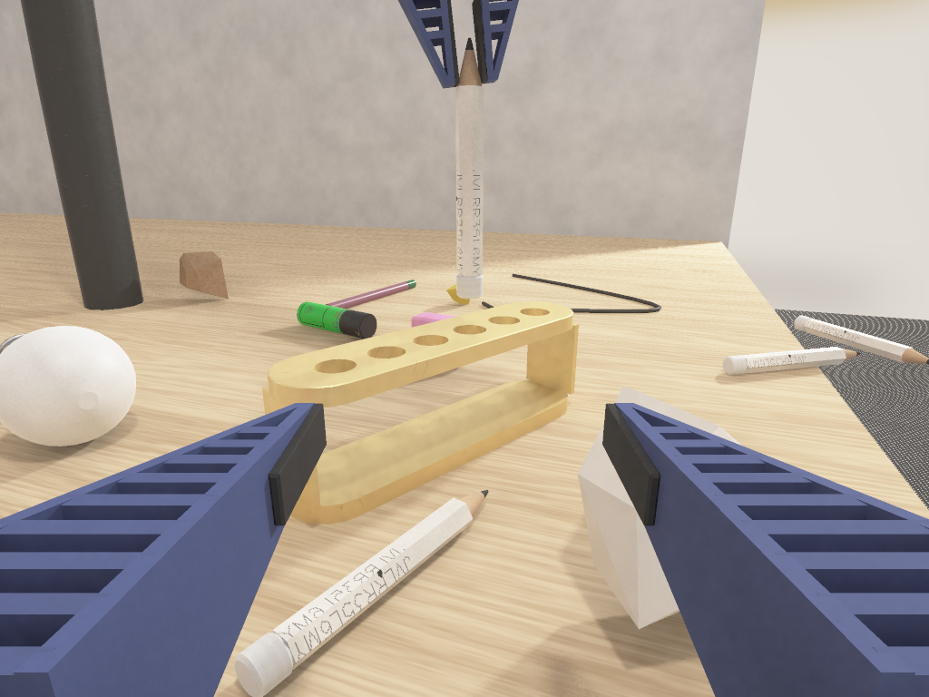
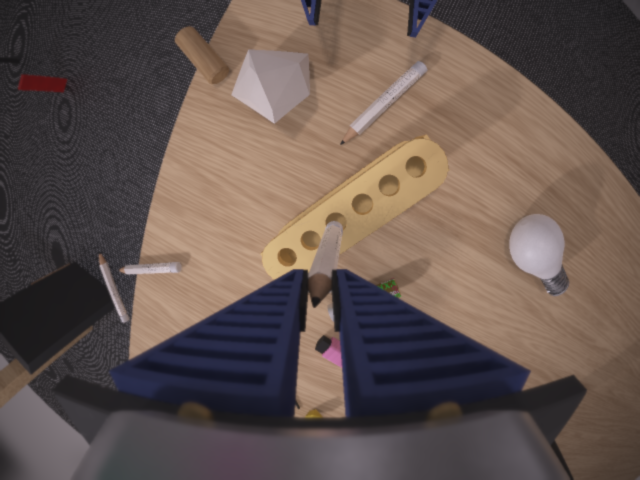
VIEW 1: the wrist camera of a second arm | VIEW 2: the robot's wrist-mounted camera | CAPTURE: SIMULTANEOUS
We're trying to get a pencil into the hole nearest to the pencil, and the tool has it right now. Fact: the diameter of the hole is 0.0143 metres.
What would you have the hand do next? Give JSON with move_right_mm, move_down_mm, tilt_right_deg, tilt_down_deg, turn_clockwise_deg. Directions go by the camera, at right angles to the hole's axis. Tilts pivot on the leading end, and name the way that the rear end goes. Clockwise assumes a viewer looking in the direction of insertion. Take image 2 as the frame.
{"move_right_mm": 0.0, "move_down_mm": -0.7, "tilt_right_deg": 0, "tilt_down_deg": 0, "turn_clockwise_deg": 0}
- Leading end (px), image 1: (469, 296)
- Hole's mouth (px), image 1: (469, 329)
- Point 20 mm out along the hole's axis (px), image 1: (469, 283)
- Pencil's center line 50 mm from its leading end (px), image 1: (469, 170)
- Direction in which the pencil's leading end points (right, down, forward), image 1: [0.00, 0.95, 0.32]
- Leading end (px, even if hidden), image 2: (334, 229)
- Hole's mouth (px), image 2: (336, 222)
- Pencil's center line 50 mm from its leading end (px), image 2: (327, 257)
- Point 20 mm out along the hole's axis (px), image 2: (333, 230)
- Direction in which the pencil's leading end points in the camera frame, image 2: [0.11, -0.29, 0.95]
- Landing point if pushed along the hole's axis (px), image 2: (335, 223)
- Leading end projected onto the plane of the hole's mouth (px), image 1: (469, 329)
